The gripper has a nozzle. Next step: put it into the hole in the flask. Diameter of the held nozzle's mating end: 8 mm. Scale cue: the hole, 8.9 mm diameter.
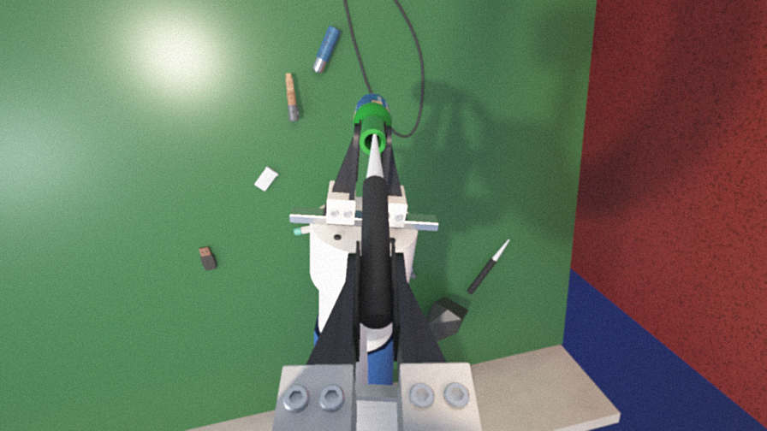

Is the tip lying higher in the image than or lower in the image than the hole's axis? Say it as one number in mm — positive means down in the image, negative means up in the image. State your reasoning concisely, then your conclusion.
Tip at (374, 135), hole at (372, 142)
Gap along the axis ≈ 5.8 mm
Pushed straight in, it lands at (374, 133)
Its miss has a component of 9.2 px up in the image
Scale that way ≈ 1.94 px/mm
Offset = 9.2 / 1.94 = 4.7 mm
=> -4.7

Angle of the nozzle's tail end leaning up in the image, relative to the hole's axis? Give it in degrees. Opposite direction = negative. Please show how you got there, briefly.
Tip at (374, 135)
50 mm back along its center line: (375, 202)
If it were straight, that would be at (375, 163)
The difference has a component of 41.1 px down in the image
At about 2.42 px/mm, that's 41.1 / 2.42 = 17.0 mm
Its tail end leans asin(17.0 / 50) = 20° that way, so its tip points up in the image
=> -20

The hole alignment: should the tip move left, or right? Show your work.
Tip at (374, 135), hole at (372, 142)
Gap along the axis ≈ 5.8 mm
Pushed straight in, it lands at (374, 133)
Its miss has a component of 2.0 px right
Scale that way ≈ 1.95 px/mm
Offset = 2.0 / 1.95 = 1.0 mm
=> Left

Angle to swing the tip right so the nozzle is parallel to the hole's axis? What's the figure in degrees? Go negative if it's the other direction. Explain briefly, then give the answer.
Tip at (374, 135)
50 mm back along its center line: (375, 202)
If it were straight, that would be at (375, 163)
The difference has a component of 0.6 px left
At about 2.55 px/mm, that's 0.6 / 2.55 = 0.2 mm
Its tail end leans asin(0.2 / 50) = 0° that way
=> 0
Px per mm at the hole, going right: 1.9
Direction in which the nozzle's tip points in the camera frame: [-0.02, -0.69, 0.73]
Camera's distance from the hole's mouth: 20.5 cm
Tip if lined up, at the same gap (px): (372, 144)
